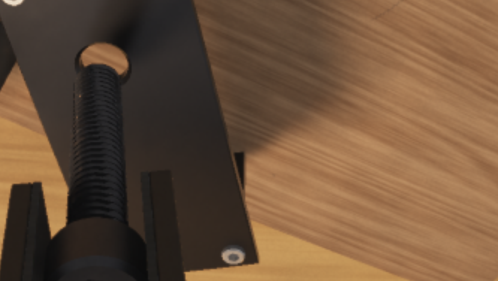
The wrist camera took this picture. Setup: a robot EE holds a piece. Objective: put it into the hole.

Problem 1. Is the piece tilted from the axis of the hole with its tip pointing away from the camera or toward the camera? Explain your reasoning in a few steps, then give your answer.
If it were straight, the piece would be seen about 36° from end-on
It's seen about 27° from end-on
Its back end leans 36 - 27 = 9° toward the camera, so its tip points away from the camera
So: away
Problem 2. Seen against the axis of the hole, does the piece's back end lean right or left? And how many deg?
right, 6 deg
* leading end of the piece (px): (97,83)
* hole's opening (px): (102,66)
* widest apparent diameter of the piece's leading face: 46 px
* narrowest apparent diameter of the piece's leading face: 41 px
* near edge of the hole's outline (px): (108,47)
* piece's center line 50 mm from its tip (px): (97,229)
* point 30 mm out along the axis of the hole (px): (80,156)
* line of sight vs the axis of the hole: 35 deg
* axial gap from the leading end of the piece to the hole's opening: 7.2 mm
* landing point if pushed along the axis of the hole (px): (102,64)
